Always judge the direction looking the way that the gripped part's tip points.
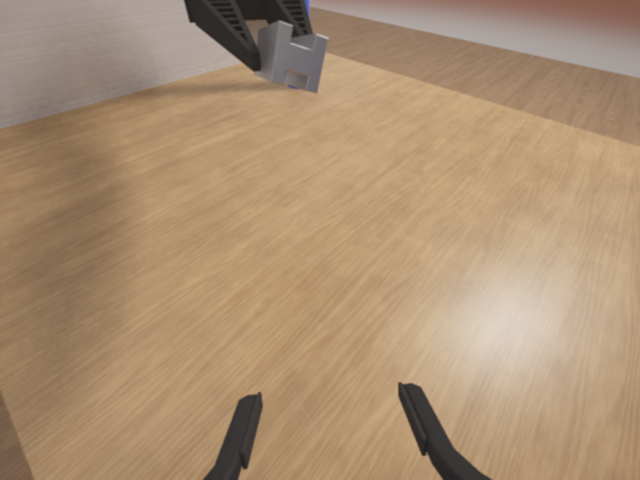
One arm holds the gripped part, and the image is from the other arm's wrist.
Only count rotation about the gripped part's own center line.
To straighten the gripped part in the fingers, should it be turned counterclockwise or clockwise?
Clockwise
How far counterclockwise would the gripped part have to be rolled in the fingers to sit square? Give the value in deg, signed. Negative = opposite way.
-17.6
